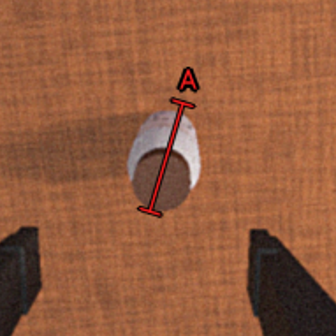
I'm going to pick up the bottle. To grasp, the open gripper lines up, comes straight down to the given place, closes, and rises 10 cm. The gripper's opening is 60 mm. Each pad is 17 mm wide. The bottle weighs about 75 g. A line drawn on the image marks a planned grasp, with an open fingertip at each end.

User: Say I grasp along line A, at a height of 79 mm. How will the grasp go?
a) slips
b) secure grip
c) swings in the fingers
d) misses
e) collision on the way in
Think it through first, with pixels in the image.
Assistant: Open fingertips: (149, 211) and (182, 103)
Way in: clear.
The fingers overlap it by 25 mm from their tips.
Width at the pads: 33 mm
Once gripped, the pads press on it about 20° from head-on.
Weight: about 75 g
Center of mass: (165, 155), 0 mm horizontally from the middle of where it's gripped
The pads can hold that.
Answer: b
